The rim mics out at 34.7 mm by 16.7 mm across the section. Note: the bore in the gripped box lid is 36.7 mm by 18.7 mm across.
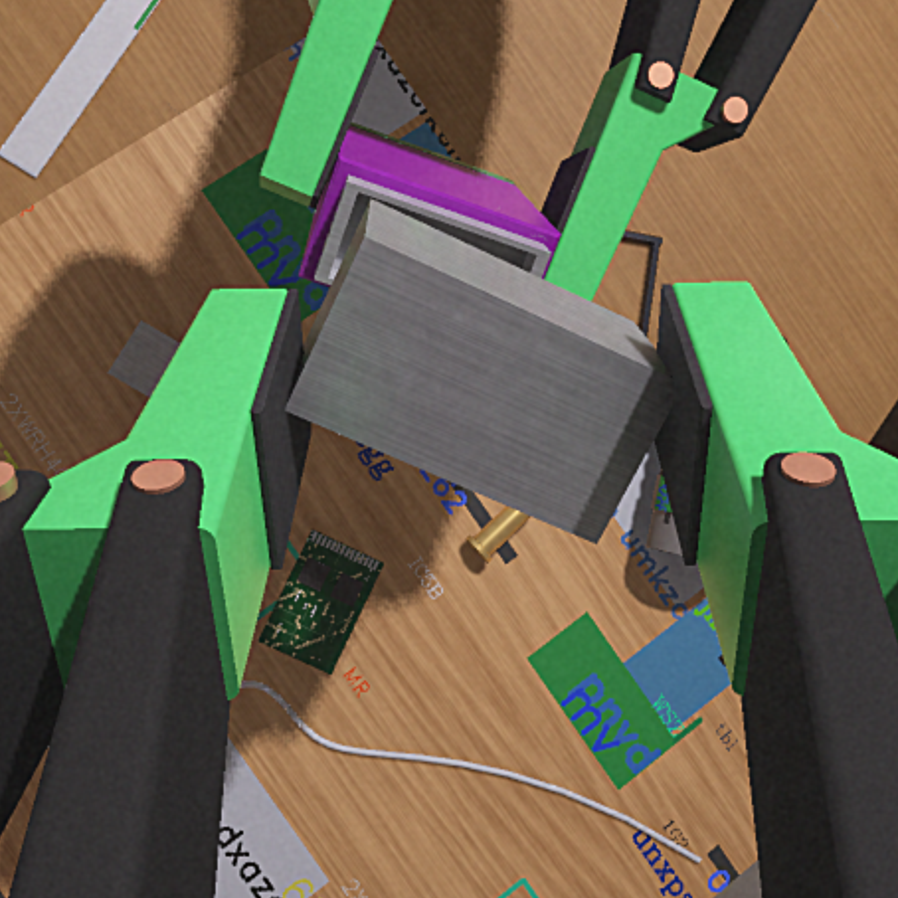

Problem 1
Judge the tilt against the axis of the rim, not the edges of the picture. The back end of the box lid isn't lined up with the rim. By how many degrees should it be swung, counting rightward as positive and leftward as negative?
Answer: +2°

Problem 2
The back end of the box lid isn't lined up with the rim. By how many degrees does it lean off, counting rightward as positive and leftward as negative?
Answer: -2°

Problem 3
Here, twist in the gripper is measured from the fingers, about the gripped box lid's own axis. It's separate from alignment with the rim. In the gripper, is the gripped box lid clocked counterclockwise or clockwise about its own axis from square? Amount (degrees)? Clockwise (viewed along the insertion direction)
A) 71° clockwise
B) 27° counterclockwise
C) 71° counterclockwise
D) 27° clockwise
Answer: D

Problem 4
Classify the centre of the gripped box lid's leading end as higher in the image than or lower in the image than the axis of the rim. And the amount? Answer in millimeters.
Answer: 3.2 mm lower

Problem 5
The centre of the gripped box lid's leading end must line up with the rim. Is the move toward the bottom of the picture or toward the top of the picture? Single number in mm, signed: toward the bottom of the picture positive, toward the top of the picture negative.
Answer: -3.2

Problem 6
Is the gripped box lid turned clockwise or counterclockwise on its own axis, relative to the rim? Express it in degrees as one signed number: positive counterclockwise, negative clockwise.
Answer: -6

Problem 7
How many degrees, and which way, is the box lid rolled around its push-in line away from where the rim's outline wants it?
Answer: 6° clockwise.

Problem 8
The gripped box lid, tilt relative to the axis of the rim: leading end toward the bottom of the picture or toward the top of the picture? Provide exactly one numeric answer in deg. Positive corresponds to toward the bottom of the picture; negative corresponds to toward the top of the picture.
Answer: 1

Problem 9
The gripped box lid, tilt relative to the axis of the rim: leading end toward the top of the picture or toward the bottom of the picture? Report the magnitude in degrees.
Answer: 1° down
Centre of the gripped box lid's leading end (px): (469, 331)
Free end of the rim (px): (433, 266)
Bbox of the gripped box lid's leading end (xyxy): [304, 198, 632, 455]
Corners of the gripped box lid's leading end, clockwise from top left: (370, 198), (632, 320), (561, 455), (304, 341)
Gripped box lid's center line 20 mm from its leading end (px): (479, 371)
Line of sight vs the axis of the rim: 12°
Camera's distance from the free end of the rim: 18.7 cm
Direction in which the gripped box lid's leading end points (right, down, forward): [-0.05, -0.26, 0.96]
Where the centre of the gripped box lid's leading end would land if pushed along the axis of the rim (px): (453, 285)
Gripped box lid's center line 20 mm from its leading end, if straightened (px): (484, 373)
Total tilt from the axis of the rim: 2°
